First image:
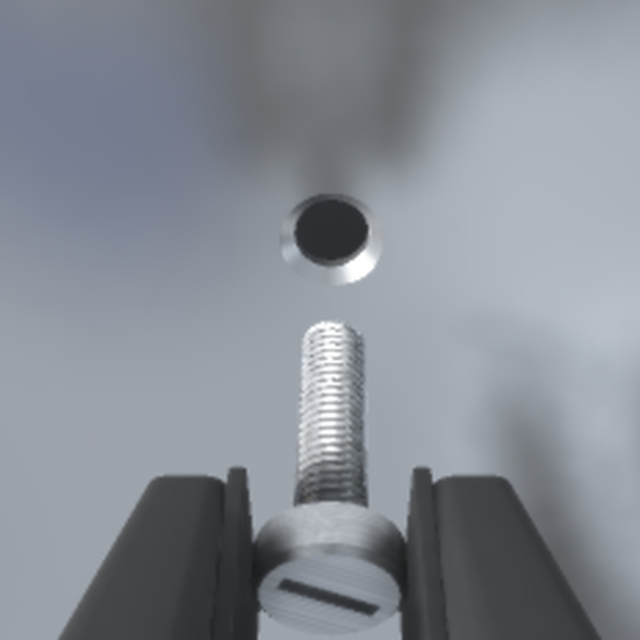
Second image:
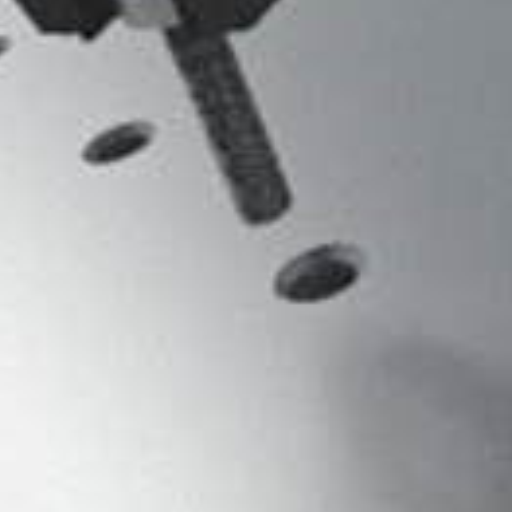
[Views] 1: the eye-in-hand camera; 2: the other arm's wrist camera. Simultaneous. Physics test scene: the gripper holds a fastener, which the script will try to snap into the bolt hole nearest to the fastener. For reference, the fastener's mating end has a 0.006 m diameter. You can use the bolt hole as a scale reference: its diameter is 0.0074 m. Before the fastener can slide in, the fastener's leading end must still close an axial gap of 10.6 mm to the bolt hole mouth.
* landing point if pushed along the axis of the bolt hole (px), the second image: (300, 298)
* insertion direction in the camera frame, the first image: [0.00, -0.75, 0.66]
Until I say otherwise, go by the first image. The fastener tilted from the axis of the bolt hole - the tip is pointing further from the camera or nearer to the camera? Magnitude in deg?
nearer, 1.1°
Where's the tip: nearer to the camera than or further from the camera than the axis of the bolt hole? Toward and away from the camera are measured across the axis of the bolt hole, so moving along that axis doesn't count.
further
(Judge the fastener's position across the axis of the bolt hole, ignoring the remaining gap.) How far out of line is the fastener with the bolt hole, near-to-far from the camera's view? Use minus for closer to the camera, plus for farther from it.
+4.2 mm
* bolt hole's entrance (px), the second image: (319, 272)
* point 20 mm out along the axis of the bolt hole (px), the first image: (332, 375)
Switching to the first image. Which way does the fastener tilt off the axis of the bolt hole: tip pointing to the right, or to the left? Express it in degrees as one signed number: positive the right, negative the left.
0.9
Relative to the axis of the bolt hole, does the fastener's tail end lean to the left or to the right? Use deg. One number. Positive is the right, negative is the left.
-0.9
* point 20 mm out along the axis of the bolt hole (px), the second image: (257, 104)
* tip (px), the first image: (333, 344)
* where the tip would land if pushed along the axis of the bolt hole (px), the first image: (333, 278)
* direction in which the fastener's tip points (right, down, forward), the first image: [0.01, -0.77, 0.64]
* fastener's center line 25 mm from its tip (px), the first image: (329, 560)
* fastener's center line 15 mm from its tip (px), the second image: (213, 80)
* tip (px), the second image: (267, 210)
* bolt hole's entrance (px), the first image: (331, 241)
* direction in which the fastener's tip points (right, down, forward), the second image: [0.35, 0.86, 0.37]
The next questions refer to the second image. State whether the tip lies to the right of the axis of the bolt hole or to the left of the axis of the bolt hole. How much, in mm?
left, 2.7 mm
